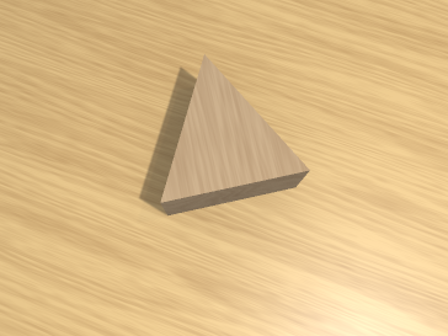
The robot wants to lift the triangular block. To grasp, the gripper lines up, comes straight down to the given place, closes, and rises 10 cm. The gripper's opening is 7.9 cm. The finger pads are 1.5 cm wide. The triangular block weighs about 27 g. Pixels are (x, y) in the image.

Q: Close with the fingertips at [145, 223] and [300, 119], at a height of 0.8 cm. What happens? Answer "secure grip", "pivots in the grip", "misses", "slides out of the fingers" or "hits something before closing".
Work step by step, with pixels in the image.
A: Way in: clear.
The fingers overlap it by 2.1 cm from their tips.
Width at the pads: 5.0 cm
Once gripped, the pads press on it head-on.
Weight: about 27 g
Center of mass: [223, 150], 1.1 cm horizontally from the middle of where it's gripped
The pads can hold that.
Answer: secure grip
